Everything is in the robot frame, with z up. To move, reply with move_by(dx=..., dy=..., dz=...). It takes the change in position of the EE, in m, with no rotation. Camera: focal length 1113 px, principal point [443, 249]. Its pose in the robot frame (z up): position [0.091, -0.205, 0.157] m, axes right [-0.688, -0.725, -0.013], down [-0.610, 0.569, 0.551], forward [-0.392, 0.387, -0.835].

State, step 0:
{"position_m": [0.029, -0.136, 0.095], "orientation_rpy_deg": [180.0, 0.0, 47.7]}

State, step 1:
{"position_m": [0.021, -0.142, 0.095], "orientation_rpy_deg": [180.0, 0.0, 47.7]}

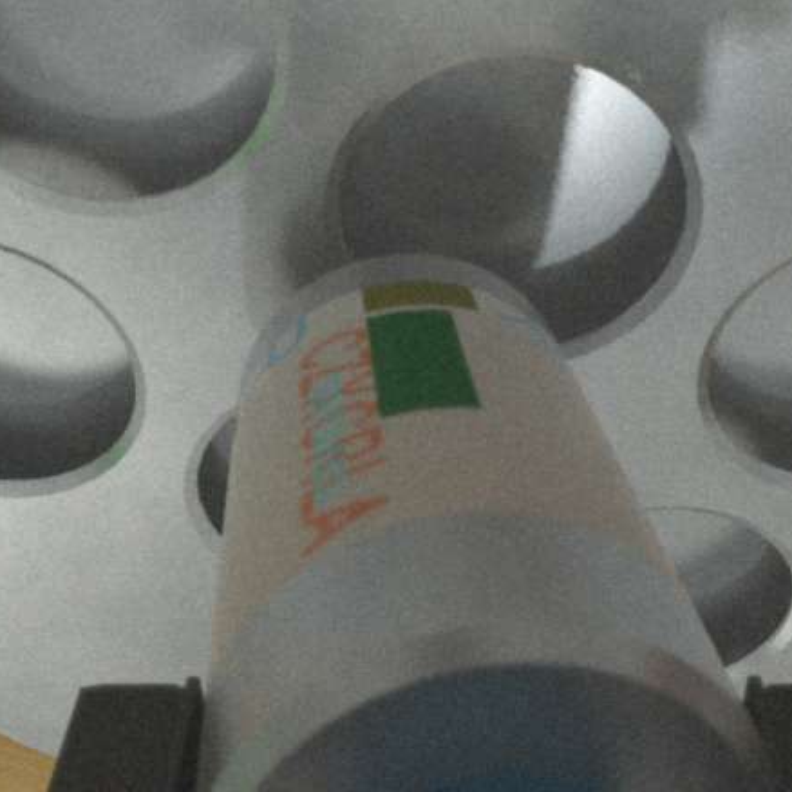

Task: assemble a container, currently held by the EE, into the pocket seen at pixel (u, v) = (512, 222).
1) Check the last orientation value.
[180.0, 0.0, 47.7]
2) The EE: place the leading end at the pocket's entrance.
move_by(dx=0.005, dy=-0.026, dz=-0.015)
